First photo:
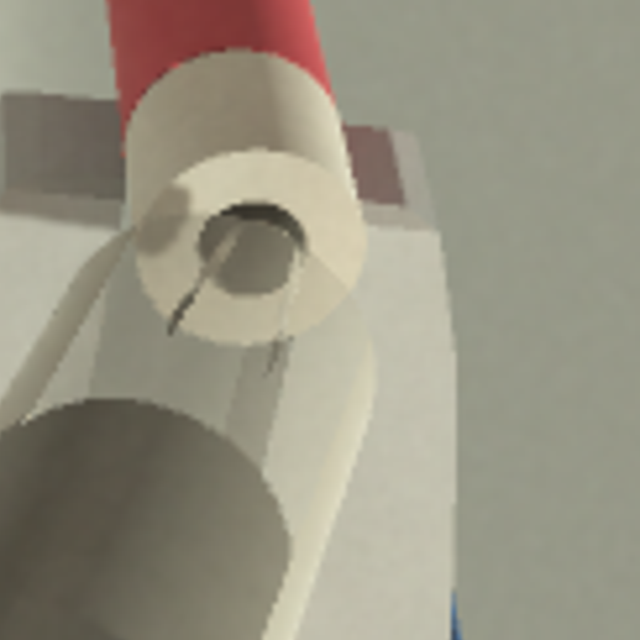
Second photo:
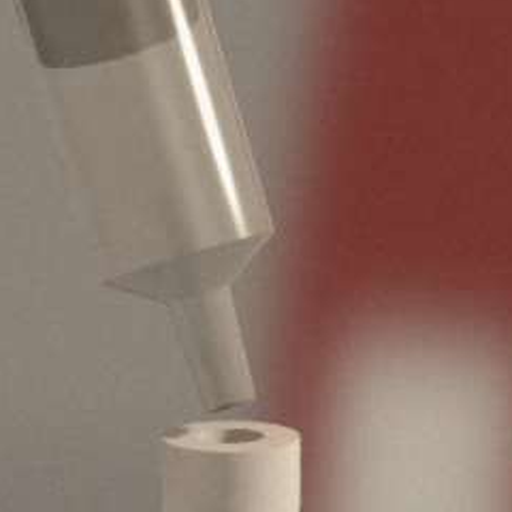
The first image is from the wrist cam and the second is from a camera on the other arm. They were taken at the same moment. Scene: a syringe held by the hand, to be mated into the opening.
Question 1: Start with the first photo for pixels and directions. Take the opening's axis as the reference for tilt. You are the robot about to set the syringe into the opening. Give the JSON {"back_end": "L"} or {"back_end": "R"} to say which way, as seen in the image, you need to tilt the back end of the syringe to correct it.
{"back_end": "R"}

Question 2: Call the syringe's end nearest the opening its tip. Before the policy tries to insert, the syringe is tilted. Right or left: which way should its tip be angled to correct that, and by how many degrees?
Left, 14 degrees

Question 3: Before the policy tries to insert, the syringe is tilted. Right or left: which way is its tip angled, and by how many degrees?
Right, 14 degrees

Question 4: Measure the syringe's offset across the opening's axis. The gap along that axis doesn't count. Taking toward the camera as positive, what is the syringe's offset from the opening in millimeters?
0.7 mm

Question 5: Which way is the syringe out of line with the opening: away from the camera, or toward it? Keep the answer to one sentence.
It is out of line toward the camera.

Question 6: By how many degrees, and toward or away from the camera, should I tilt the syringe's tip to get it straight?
12 degrees, toward the camera.

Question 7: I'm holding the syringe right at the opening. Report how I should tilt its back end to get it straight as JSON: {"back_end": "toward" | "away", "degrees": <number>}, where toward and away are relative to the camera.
{"back_end": "away", "degrees": 12}
